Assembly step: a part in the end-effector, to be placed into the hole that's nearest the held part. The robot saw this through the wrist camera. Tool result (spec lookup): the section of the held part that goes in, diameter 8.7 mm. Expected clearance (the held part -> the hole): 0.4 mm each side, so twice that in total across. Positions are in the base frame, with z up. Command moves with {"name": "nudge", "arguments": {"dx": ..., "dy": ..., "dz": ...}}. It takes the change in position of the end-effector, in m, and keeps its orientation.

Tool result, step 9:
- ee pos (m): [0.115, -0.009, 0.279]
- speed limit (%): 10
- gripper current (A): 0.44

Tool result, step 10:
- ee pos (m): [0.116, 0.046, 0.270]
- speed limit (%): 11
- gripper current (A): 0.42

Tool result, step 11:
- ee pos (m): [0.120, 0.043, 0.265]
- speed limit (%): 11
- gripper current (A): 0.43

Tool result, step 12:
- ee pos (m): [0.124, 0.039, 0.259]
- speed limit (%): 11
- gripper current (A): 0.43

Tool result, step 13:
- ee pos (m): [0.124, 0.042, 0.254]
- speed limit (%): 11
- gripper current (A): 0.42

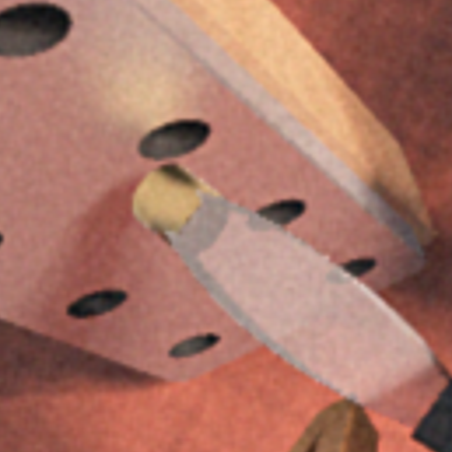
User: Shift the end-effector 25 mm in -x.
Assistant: {"name": "nudge", "arguments": {"dx": -0.025, "dy": 0.000, "dz": 0.000}}
